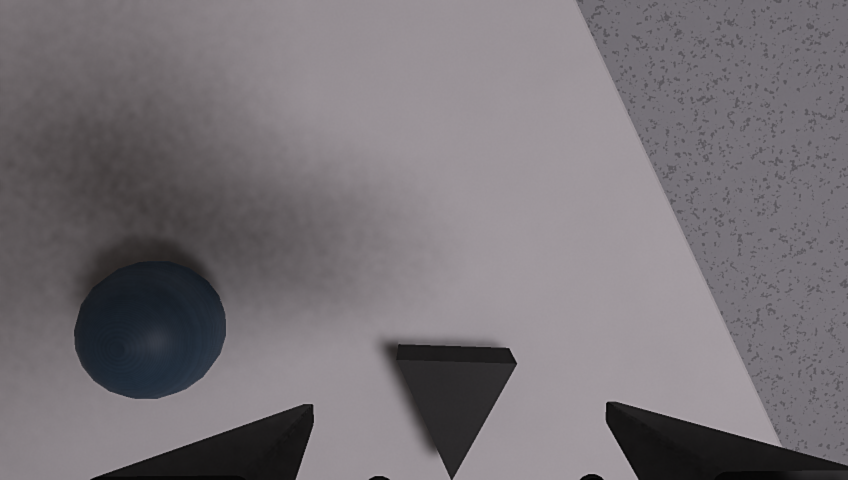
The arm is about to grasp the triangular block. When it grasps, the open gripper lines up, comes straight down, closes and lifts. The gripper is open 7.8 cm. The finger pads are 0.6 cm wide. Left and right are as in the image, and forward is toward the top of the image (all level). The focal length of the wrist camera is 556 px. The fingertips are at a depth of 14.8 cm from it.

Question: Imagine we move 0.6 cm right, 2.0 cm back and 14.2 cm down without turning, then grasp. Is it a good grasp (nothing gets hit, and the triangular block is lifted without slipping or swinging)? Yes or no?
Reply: No
